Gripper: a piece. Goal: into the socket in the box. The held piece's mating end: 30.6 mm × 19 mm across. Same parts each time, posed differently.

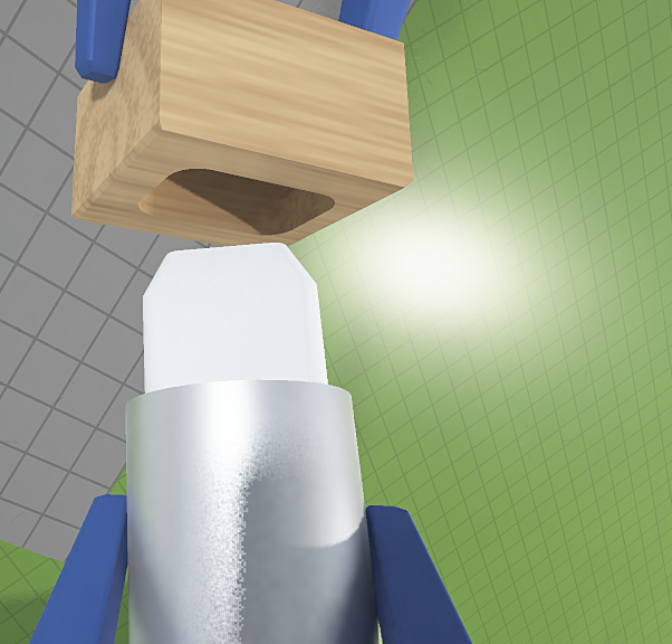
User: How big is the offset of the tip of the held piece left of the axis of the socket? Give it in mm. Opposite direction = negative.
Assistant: 1.8

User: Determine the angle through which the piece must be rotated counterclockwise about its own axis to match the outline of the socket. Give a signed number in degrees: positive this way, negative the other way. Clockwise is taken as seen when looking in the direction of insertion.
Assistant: -32

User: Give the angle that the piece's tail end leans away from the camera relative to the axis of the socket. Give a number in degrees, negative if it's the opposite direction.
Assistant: -5

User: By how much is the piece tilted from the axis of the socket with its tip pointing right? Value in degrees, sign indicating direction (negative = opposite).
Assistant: -3
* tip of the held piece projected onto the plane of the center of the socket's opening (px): [225, 203]

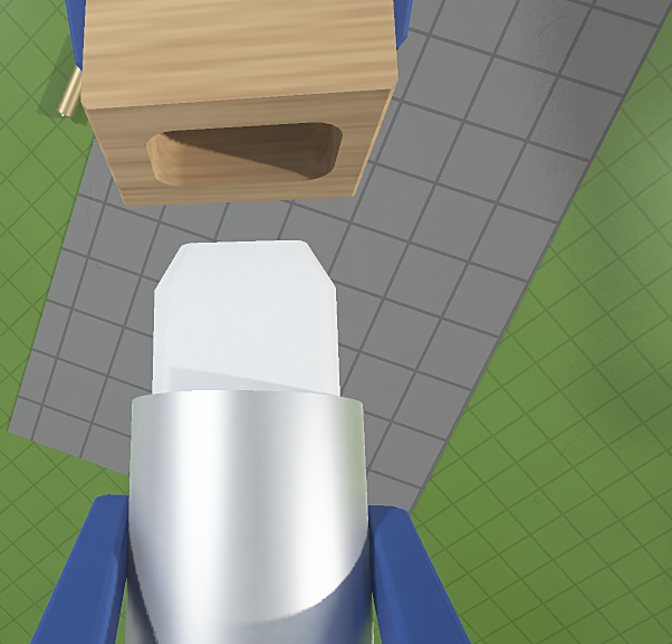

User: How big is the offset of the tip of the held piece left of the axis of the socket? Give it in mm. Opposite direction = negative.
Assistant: 0.0

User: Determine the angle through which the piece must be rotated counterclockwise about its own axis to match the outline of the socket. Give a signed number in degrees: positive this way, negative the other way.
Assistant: 0

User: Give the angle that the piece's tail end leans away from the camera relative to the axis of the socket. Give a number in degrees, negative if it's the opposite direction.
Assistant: 0

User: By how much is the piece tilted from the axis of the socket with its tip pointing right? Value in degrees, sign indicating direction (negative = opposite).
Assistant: 0
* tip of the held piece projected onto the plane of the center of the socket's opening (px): [242, 157]

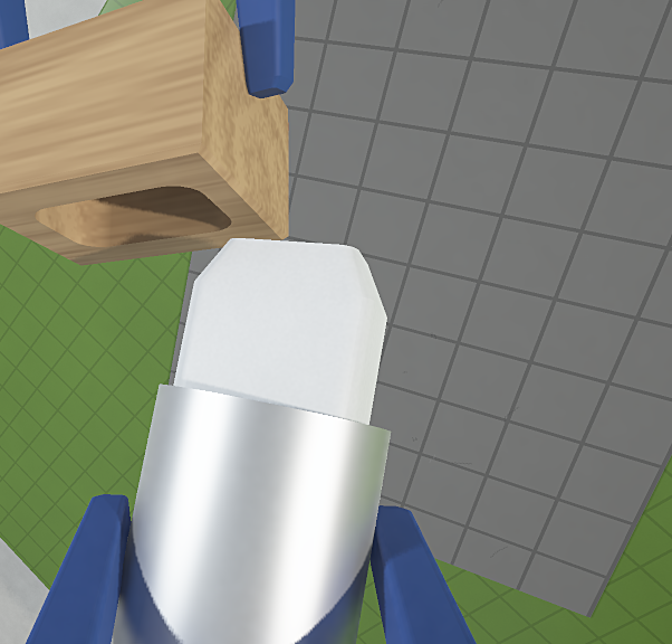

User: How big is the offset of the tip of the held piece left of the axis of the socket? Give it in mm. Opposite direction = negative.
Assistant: -30.1

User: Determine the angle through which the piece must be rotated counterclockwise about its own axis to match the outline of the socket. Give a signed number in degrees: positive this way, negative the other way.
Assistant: 2

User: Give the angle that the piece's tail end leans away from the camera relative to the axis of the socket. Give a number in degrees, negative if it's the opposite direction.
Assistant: 5

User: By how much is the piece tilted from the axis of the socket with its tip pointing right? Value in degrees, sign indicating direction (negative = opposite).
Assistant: 10
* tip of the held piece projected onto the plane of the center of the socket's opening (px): [297, 209]

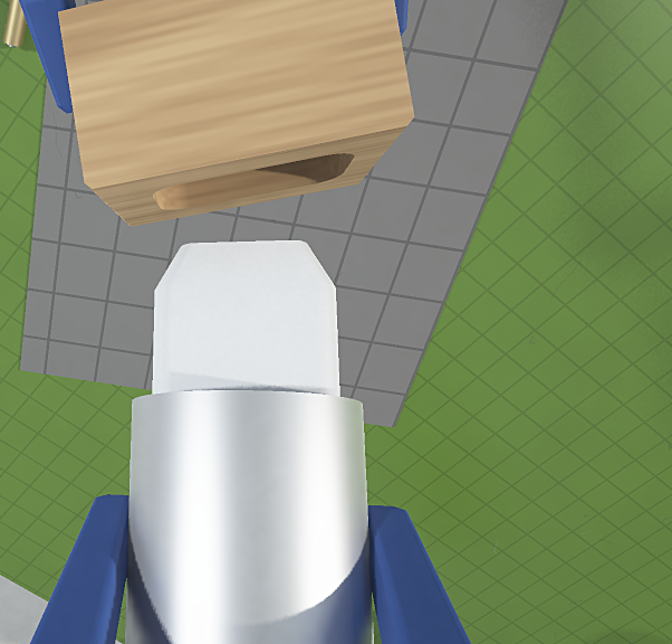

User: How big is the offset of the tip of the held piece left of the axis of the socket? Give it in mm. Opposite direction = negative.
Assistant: 3.3

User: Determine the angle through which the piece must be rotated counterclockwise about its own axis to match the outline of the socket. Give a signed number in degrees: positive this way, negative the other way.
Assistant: 1

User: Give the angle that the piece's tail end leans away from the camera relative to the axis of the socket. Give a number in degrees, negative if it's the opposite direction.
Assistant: -13

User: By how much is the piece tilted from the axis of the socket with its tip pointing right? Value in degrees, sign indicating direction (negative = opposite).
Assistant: 8
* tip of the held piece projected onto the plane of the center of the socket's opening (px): [231, 187]

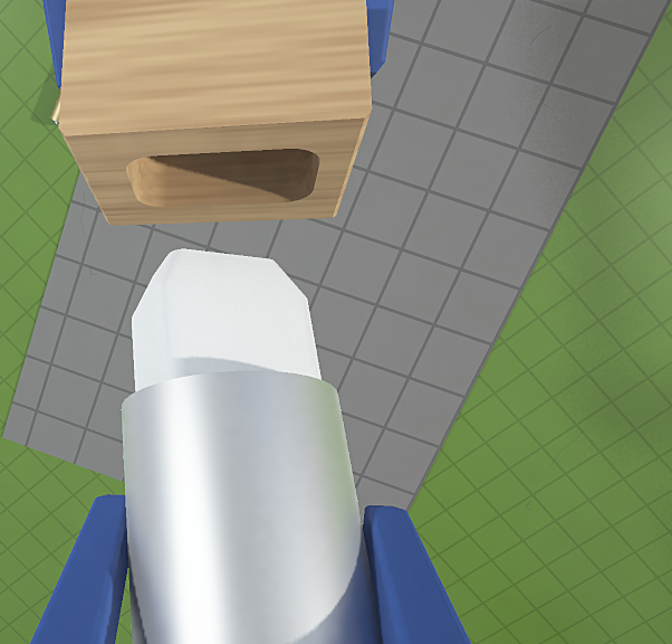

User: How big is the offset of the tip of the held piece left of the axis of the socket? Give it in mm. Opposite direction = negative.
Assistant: 1.6

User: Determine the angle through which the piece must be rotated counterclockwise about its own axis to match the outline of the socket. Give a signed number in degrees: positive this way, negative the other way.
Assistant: 27

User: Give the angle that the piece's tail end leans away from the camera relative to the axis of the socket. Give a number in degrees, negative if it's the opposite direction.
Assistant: -11

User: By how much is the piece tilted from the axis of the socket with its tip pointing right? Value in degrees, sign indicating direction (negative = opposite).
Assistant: -6
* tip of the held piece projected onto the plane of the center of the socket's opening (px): [213, 196]

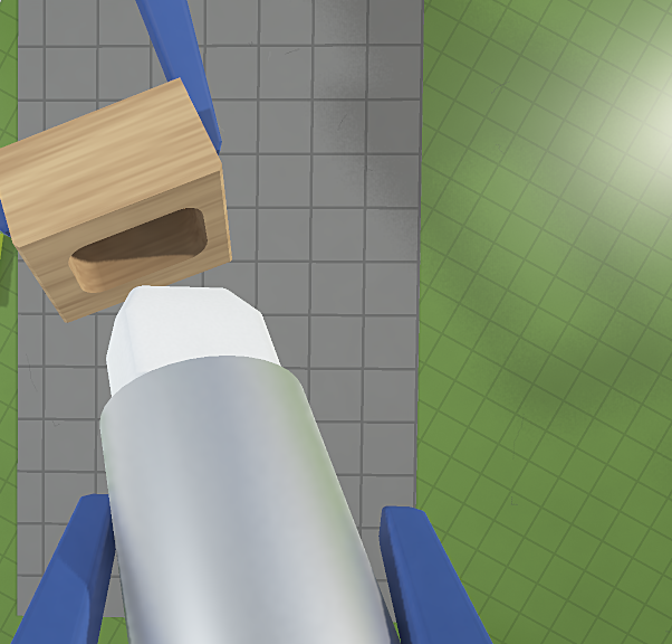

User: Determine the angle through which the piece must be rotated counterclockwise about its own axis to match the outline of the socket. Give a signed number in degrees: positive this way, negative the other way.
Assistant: 25

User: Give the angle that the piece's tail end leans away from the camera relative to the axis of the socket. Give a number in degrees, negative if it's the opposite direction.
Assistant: -15

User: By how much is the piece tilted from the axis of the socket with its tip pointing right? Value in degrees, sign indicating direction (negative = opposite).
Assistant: 6
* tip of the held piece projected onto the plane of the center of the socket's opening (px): [139, 216]

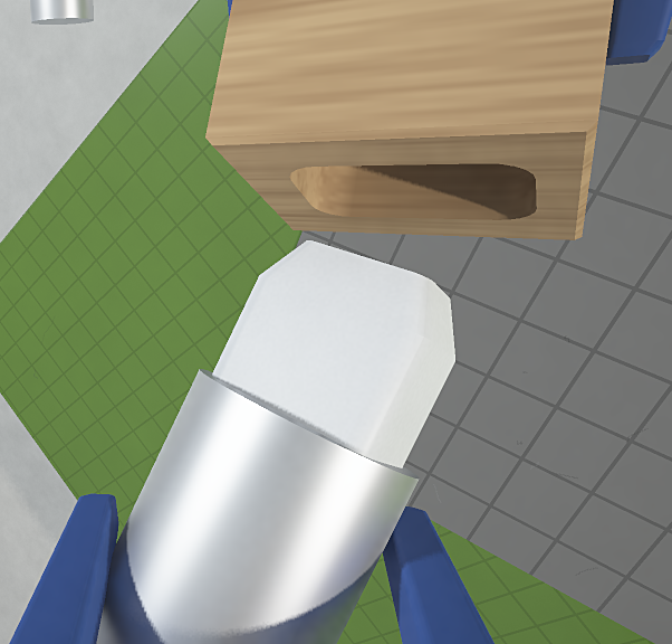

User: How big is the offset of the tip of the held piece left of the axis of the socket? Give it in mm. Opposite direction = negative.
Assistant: 3.0

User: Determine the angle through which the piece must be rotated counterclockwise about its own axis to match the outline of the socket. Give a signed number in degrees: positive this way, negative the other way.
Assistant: -9

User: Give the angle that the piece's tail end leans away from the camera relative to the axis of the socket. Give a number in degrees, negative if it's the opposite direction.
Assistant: 4

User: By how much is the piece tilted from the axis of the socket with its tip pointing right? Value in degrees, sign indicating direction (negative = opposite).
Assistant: 16
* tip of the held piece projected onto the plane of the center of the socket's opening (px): [387, 199]

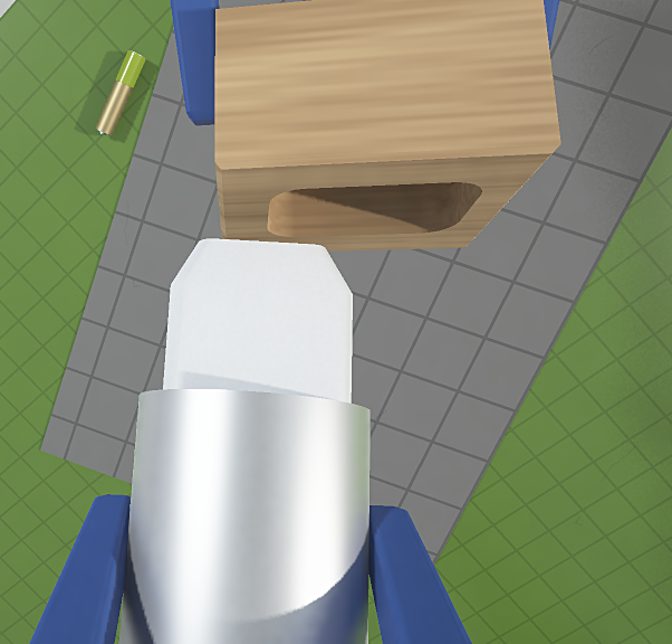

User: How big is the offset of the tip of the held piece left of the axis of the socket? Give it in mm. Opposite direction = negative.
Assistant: 19.1

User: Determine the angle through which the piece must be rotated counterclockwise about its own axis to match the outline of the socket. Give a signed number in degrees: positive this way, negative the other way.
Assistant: 6

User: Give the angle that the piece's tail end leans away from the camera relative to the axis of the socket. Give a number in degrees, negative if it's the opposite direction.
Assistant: 0

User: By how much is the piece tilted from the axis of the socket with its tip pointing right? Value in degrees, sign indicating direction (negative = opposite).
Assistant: 3
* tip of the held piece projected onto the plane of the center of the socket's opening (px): [257, 212]
